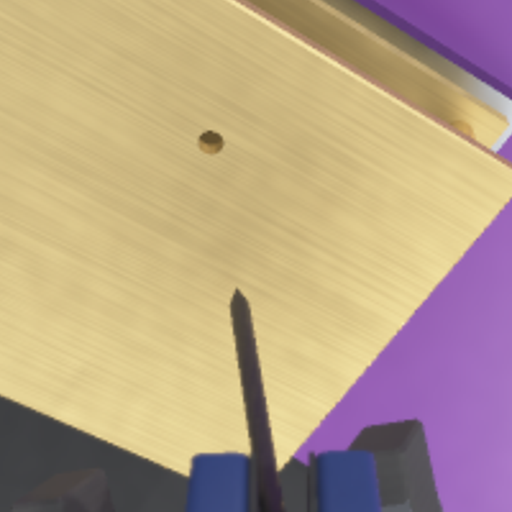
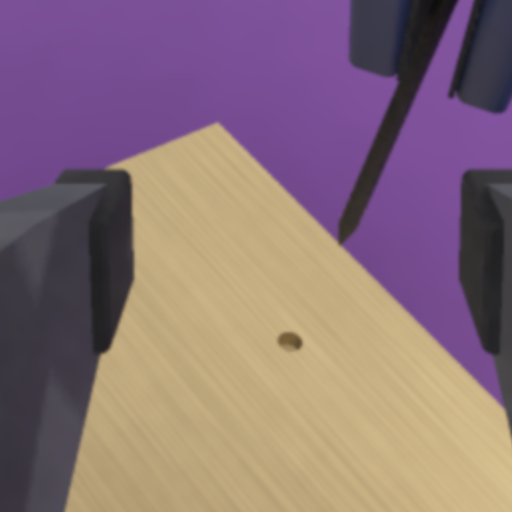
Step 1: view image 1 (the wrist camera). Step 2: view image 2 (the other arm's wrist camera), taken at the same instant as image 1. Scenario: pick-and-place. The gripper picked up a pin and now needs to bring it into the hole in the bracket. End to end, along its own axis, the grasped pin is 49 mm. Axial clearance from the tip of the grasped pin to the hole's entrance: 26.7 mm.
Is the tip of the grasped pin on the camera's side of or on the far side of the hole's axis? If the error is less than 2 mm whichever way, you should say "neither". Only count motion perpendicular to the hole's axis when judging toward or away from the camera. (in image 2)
camera's side
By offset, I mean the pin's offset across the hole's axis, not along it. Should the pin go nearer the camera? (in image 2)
No
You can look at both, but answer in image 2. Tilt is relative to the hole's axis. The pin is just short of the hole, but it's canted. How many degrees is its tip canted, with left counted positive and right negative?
+6°
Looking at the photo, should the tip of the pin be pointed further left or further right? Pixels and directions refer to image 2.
It should be pointed further right.
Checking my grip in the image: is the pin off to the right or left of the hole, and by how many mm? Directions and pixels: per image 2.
Right, 3.1 mm
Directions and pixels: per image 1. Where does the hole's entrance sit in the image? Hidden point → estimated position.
(210, 142)
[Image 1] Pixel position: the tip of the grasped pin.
(236, 289)
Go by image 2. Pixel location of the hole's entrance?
(290, 341)
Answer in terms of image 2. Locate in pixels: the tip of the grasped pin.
(339, 244)
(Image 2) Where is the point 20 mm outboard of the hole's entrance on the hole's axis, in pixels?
(314, 241)
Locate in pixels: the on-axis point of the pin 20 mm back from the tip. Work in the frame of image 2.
(391, 126)
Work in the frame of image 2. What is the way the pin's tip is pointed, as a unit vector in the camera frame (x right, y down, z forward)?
[-0.26, 0.72, 0.65]
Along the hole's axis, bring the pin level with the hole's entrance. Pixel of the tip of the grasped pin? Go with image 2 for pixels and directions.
(303, 381)
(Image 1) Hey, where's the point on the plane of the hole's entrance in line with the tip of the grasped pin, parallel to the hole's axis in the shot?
(240, 179)
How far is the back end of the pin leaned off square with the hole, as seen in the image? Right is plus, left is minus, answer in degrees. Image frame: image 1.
6°
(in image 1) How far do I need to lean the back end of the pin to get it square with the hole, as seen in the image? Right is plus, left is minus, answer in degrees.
-6°
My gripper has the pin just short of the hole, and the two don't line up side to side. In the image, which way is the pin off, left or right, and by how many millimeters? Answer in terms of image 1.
Right, 4.3 mm
